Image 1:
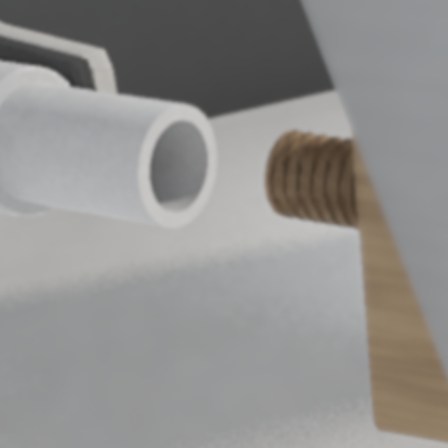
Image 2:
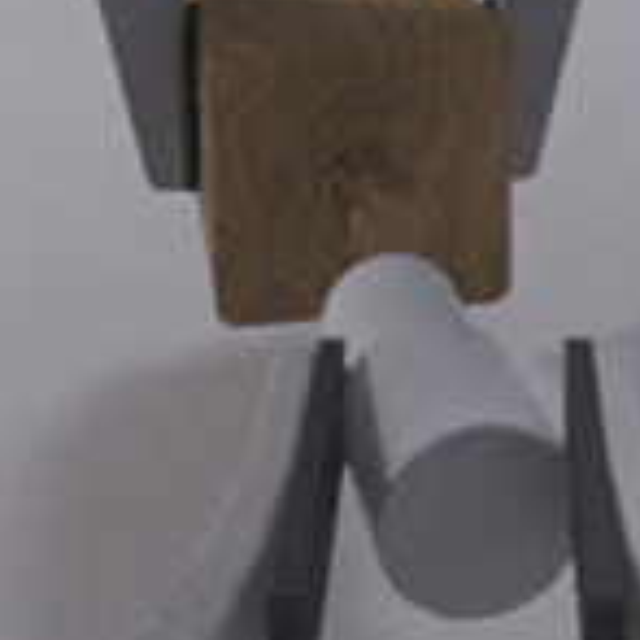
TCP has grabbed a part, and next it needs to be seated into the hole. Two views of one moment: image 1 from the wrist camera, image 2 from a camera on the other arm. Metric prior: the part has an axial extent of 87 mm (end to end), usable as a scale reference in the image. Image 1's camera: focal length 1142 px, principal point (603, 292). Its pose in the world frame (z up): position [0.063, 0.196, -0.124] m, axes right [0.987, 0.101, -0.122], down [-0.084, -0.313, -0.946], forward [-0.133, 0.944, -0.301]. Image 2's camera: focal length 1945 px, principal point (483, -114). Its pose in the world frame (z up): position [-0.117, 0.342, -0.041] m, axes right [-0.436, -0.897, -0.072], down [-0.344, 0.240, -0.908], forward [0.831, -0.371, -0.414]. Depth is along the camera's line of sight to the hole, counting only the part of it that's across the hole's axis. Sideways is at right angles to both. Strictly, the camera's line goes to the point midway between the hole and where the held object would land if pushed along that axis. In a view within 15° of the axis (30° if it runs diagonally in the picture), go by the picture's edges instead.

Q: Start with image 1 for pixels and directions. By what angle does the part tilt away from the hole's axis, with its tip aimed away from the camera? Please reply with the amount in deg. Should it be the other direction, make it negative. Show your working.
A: Tip at (287, 173)
10 mm back along its center line: (390, 189)
If it were straight, that would be at (390, 189)
The difference has a component of 0.0 px away from the camera
At about 5.23 px/mm, that's 0.0 / 5.23 = 0.0 mm
Its rear end leans asin(0.0 / 10) = 0° that way
=> 0
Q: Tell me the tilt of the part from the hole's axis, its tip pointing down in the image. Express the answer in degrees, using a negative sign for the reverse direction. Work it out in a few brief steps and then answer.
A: Tip at (287, 173)
10 mm back along its center line: (390, 189)
If it were straight, that would be at (390, 189)
The difference has a component of 0.0 px up in the image
At about 11.7 px/mm, that's 0.0 / 11.7 = 0.0 mm
Its rear end leans asin(0.0 / 10) = 0° that way
=> 0
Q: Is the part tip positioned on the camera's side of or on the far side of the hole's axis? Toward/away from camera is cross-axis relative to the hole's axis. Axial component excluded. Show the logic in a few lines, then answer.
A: Image 1: tip at (287, 173), hole at (179, 166)
Image 2: tip at (393, 231), hole at (390, 318)
Let g be the gap along the axis, d the offset away from image 1's camera, and s the offset downward in image 1
s ≈ -1.0 mm
In image 1 it looks 8.8 mm out along the axis: 0.81 g + 0.58 d = 8.8
In image 2 it looks 3.4 mm across the axis (right is positive): -1.0 d + 0.07 s = 3.4
Solving: g = 13.3 mm, d = -3.5 mm
=> camera's side
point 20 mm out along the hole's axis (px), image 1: (371, 198)
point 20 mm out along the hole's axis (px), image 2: (352, 231)
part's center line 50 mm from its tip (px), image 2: (313, 72)
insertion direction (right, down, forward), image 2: [0.23, 0.20, -0.95]
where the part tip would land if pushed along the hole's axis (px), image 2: (422, 289)
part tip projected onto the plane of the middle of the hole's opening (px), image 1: (157, 152)
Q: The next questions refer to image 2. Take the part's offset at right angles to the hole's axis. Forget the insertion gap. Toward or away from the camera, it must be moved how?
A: Away from the camera
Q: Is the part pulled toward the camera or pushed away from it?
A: pulled
